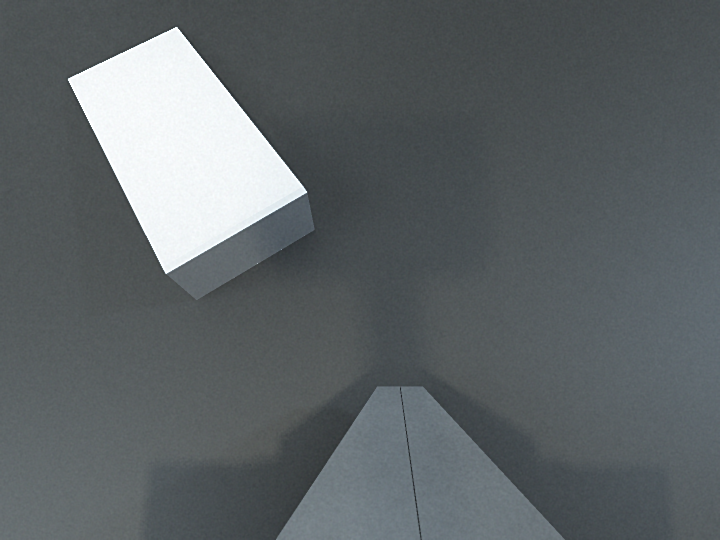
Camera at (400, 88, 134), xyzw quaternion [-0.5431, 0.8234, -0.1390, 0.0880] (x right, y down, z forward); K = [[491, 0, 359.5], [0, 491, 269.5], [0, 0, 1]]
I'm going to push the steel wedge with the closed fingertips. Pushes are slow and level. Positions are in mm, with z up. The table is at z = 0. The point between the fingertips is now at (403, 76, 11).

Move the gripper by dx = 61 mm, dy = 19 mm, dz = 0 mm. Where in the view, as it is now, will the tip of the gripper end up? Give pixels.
(242, 221)

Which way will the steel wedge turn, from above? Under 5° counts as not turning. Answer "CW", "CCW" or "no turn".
no turn
